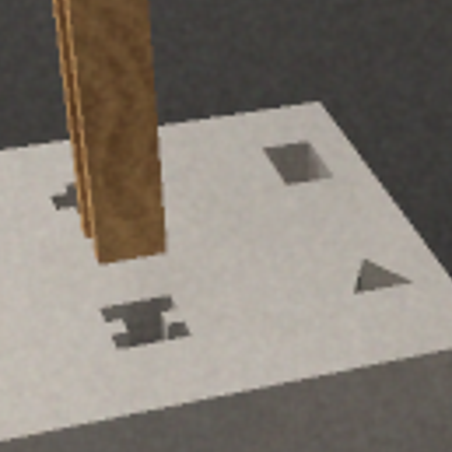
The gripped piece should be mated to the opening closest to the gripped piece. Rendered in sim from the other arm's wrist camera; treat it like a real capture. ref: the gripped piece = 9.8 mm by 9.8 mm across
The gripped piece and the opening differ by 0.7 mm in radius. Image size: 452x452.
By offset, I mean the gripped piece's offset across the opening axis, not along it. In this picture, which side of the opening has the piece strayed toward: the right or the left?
It has strayed toward the left.

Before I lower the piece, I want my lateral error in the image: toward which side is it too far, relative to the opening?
The left.

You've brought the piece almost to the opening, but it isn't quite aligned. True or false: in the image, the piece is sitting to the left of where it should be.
True
